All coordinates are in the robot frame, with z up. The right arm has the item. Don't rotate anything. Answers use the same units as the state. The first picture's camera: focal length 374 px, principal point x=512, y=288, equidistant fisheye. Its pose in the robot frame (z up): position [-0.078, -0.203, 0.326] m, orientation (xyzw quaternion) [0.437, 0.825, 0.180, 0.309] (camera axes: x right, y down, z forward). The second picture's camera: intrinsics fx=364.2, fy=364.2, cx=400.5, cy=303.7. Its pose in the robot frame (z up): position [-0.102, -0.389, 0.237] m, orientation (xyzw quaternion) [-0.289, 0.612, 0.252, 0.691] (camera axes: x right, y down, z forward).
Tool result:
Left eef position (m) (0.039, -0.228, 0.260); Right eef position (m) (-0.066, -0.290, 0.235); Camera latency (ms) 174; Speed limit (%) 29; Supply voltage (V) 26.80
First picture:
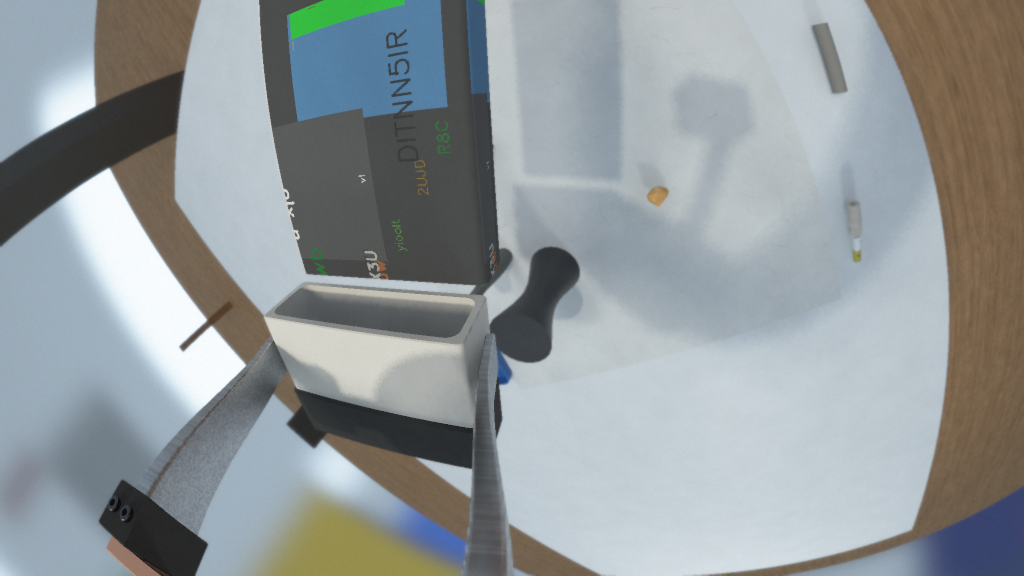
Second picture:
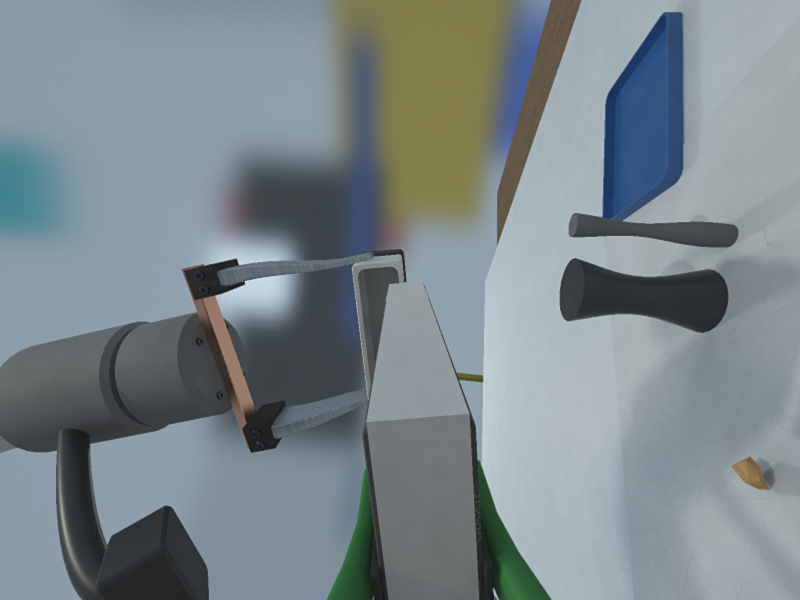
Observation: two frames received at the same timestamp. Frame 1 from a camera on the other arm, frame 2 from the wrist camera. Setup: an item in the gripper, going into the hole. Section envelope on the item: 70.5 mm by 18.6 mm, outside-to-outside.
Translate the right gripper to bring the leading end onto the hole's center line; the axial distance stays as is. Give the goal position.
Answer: (-0.065, -0.294, 0.250)
